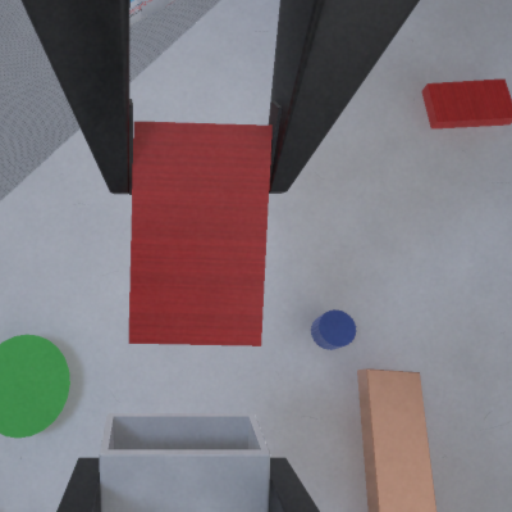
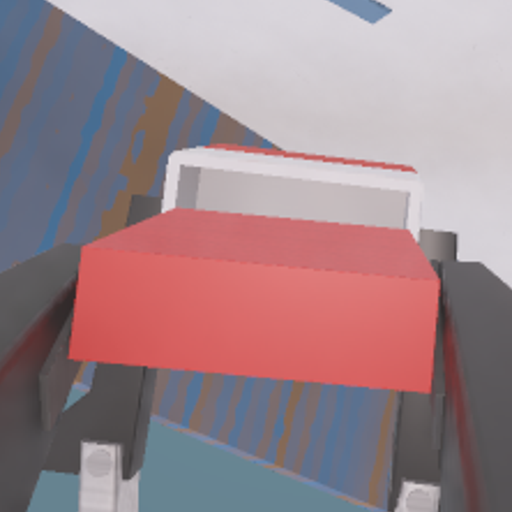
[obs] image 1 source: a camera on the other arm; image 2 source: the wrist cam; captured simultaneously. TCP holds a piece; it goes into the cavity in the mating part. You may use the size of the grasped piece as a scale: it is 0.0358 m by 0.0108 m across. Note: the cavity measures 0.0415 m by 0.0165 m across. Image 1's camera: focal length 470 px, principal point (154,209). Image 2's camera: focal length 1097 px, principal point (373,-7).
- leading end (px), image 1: (193,337)
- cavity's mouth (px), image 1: (182,432)
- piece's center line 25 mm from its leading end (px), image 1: (196,249)
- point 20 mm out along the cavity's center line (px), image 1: (183,365)
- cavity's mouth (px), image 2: (289,225)
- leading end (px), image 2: (288,254)
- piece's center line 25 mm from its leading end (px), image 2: (278,275)
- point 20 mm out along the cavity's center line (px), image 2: (278,237)
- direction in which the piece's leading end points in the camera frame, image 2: [-0.02, 0.13, 0.99]
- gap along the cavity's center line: 28.6 mm
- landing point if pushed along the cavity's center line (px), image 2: (303,234)
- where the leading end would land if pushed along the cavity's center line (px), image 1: (192,434)
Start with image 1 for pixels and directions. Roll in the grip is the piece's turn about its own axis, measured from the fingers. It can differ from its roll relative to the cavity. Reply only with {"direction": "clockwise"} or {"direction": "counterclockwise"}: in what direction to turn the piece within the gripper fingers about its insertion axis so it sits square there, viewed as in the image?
{"direction": "counterclockwise"}
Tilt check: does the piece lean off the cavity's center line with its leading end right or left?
left
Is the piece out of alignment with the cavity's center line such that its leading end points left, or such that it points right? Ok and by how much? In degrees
2° left
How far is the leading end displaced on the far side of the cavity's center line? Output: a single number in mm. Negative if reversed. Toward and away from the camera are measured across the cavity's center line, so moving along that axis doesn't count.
-1.1
